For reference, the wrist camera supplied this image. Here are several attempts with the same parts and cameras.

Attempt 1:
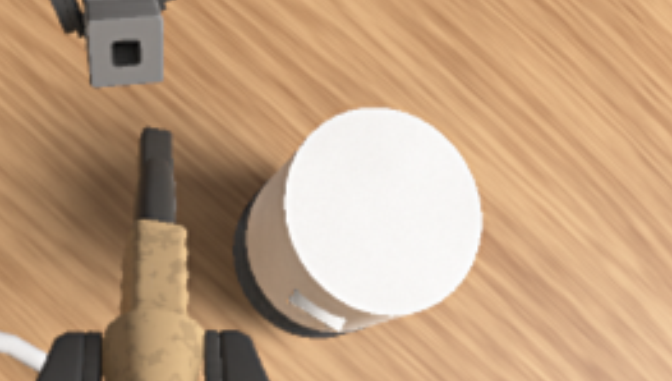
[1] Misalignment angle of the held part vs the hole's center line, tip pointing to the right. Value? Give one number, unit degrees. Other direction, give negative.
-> 8
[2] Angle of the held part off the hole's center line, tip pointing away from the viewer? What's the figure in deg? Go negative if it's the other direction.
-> -1
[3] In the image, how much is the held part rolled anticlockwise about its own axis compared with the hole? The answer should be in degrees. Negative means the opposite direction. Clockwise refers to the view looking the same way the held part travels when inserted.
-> -13
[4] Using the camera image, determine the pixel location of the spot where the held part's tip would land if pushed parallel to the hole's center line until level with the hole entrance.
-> (140, 74)
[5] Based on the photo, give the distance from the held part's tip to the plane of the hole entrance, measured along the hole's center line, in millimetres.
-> 25 mm

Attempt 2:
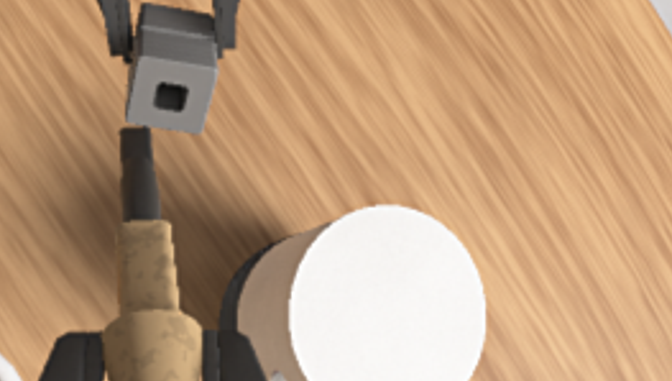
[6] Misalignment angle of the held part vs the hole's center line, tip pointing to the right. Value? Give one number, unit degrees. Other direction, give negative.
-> -4
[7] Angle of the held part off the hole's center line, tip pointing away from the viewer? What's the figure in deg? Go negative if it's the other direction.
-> 0
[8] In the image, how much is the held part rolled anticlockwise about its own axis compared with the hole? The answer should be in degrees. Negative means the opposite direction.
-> 12
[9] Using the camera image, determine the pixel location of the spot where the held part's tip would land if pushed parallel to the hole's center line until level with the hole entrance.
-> (137, 108)
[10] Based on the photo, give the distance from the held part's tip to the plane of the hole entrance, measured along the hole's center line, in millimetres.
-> 10 mm

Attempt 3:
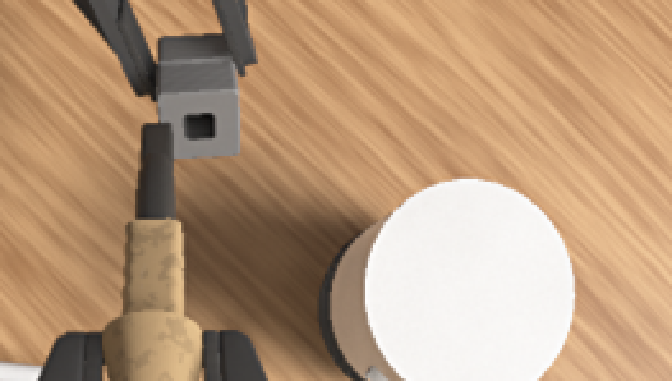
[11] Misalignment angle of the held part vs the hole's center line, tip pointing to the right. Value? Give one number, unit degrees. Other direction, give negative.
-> 0
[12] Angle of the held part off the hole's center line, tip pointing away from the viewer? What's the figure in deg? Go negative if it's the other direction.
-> -2
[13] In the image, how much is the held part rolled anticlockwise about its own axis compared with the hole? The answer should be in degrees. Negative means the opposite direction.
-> -2
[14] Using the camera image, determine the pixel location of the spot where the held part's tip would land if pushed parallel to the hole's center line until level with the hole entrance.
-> (157, 111)
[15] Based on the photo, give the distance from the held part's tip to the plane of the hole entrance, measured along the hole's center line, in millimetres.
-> 7 mm

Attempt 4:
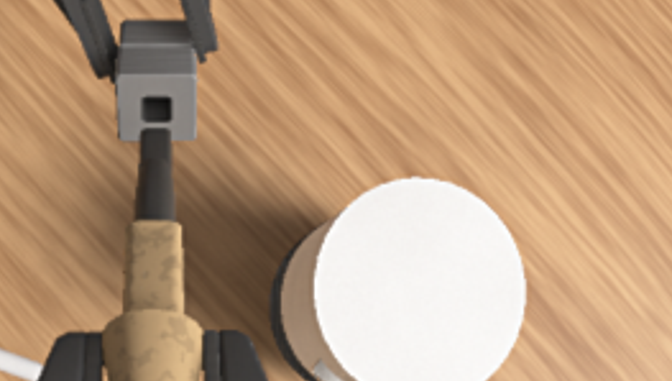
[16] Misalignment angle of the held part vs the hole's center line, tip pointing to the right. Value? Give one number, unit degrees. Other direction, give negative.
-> 0
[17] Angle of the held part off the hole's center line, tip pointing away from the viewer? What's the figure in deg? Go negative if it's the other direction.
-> 0
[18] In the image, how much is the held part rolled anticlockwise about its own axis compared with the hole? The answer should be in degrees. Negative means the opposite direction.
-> 0
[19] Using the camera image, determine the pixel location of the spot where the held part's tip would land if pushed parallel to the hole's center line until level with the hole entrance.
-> (156, 109)
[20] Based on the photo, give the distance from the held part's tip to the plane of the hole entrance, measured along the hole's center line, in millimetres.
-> 10 mm

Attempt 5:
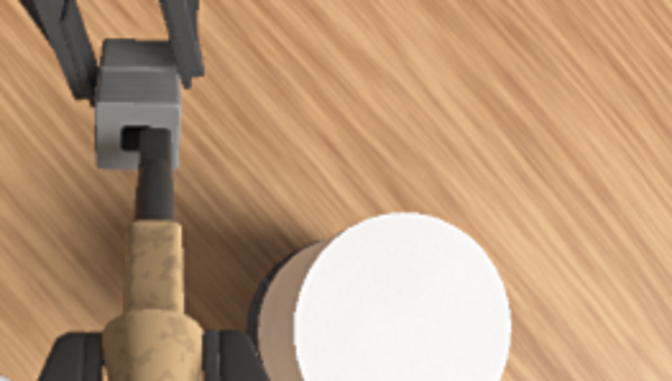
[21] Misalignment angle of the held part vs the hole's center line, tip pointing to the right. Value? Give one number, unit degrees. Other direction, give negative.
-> 0
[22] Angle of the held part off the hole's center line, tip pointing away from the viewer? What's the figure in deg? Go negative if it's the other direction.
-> 2
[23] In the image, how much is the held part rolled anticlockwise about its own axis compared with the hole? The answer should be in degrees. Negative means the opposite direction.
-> 2
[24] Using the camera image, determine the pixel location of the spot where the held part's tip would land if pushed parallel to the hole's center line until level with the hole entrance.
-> (156, 139)
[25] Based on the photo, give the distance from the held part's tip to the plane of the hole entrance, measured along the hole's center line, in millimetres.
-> 0 mm

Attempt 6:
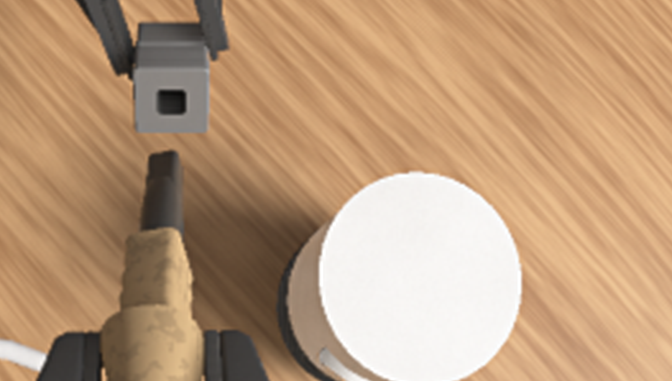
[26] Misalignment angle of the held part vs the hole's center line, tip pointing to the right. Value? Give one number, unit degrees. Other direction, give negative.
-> 1
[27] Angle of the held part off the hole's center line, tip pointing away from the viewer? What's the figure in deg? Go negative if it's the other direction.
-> 3
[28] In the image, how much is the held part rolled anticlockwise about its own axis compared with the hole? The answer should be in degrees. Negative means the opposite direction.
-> 13
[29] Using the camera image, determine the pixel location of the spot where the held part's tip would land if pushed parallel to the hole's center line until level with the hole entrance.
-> (167, 107)
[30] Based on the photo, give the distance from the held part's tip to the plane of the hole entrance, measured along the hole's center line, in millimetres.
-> 20 mm

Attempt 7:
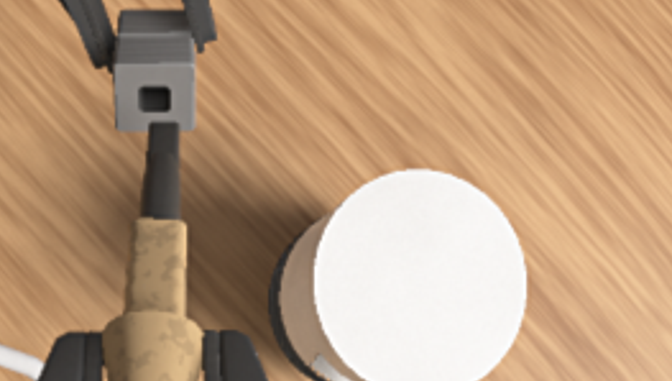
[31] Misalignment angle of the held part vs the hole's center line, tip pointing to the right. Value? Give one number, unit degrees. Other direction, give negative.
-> 2
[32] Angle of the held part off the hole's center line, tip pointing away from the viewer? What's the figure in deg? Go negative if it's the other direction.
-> -2
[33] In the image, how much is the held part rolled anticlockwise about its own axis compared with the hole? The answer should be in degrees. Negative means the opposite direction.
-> 0
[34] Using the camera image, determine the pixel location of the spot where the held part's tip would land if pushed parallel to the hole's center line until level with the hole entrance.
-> (164, 103)
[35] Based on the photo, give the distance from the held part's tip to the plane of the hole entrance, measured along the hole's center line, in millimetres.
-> 10 mm

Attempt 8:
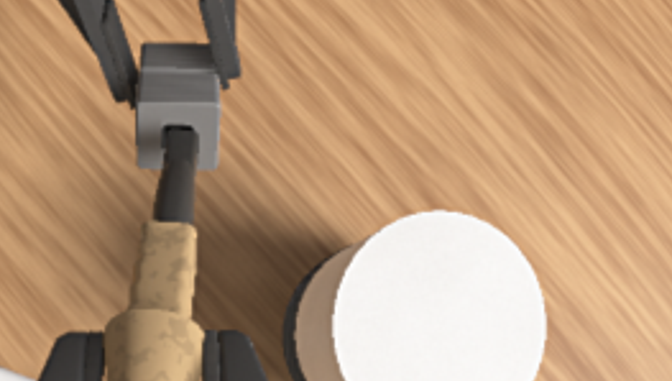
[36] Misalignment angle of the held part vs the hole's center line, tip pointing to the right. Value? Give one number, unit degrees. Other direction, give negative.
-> 5
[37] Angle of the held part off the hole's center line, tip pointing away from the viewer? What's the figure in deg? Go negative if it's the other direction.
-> 0
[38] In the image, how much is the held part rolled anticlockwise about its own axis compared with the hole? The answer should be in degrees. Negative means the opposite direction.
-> 1
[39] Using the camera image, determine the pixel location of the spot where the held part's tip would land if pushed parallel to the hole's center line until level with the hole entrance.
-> (183, 133)
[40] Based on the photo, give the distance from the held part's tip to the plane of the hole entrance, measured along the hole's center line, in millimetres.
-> 3 mm
